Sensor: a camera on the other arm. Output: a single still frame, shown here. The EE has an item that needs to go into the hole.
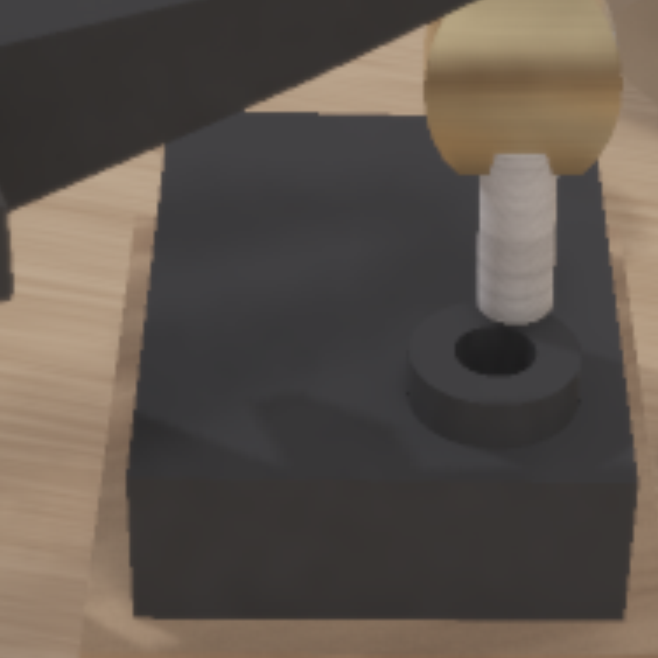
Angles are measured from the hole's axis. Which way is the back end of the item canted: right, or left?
It's canted left.
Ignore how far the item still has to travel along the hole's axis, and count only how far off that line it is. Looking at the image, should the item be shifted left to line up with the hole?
Yes
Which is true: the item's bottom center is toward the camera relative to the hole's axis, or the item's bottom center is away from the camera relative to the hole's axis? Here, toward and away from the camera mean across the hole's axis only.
away
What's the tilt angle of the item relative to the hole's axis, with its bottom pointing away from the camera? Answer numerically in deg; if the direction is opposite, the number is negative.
-4
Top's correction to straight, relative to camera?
4° toward the camera.
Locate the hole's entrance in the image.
(495, 351)
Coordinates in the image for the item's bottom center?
(514, 304)
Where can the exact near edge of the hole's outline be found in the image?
(493, 376)
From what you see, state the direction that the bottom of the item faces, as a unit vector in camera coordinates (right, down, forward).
[-0.04, 0.83, 0.55]
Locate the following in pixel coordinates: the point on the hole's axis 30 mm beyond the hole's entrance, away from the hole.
(509, 115)
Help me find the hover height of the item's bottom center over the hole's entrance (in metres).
0.0006 m
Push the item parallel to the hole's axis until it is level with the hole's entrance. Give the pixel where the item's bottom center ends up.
(514, 309)
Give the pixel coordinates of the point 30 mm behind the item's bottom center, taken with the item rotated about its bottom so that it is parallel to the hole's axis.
(529, 71)
